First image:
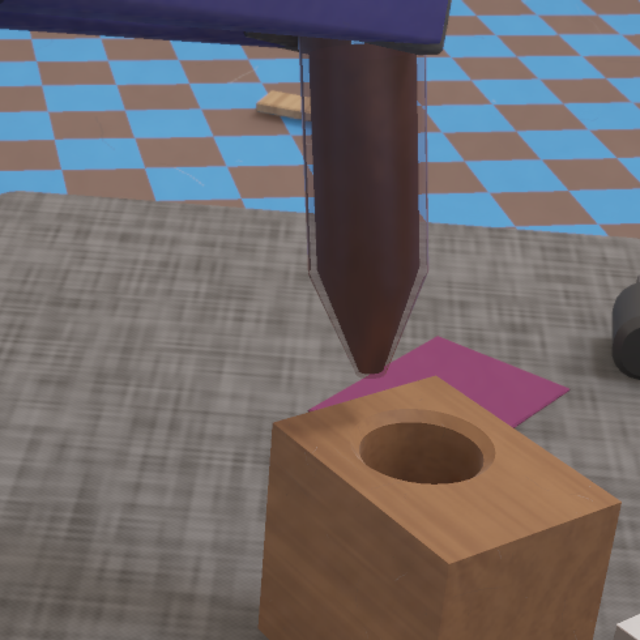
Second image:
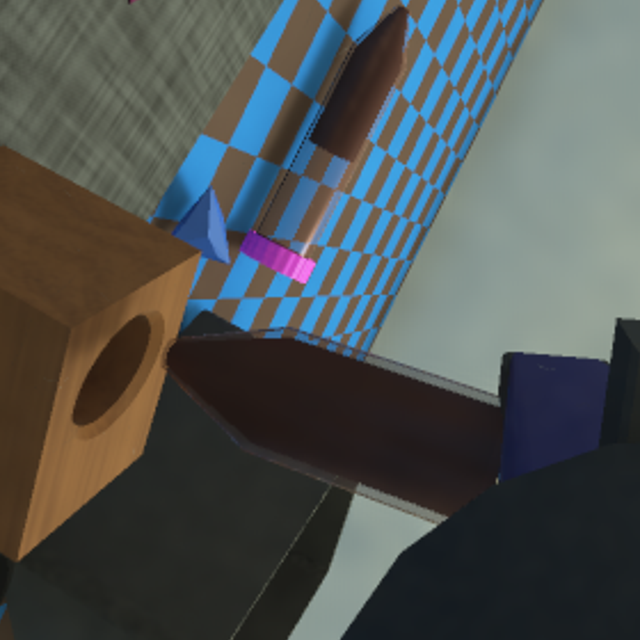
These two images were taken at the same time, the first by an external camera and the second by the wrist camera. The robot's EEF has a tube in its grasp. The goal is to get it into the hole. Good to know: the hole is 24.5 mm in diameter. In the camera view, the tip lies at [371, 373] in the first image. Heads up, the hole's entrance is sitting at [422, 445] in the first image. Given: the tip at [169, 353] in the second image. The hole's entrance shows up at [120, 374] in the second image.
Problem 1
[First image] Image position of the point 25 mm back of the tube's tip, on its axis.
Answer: [367, 249]

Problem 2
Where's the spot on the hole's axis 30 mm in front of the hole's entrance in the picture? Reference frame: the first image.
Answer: [440, 306]

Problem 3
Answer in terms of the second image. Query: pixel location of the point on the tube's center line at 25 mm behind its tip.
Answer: [292, 397]

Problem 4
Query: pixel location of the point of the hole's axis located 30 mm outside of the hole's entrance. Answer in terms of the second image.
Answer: [250, 450]

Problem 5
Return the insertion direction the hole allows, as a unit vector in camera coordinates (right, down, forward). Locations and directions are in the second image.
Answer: [-0.87, -0.44, 0.22]

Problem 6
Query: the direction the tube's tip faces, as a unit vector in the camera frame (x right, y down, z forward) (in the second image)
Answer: [-0.91, -0.27, 0.30]

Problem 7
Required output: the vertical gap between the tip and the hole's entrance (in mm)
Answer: 10.4

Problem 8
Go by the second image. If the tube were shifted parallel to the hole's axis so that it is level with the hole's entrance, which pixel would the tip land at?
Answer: [123, 327]

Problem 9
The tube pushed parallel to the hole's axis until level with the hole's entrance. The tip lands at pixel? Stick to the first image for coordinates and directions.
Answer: [366, 419]

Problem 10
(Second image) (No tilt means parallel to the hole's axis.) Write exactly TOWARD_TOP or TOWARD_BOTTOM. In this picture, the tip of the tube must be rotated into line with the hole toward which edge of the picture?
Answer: TOWARD_TOP

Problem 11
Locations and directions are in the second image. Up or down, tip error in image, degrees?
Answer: Down 9°

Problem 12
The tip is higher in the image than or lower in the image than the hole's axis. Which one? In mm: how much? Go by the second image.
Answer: 7.9 mm higher

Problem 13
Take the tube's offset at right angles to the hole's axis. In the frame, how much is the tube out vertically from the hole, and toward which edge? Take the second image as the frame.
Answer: 7.9 mm, toward the top edge

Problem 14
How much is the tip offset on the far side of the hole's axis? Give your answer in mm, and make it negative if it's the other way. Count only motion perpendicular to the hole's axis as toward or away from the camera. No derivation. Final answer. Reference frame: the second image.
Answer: -11.3

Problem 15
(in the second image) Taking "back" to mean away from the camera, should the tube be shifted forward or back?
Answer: back

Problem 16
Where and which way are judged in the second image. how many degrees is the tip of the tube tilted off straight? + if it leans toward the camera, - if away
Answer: -7°

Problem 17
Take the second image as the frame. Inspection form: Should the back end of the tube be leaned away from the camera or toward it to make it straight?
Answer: The back end should be leaned 7° away from the camera.

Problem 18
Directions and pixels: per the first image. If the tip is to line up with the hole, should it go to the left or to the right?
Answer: right

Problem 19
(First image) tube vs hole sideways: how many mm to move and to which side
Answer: 11.6 mm, right
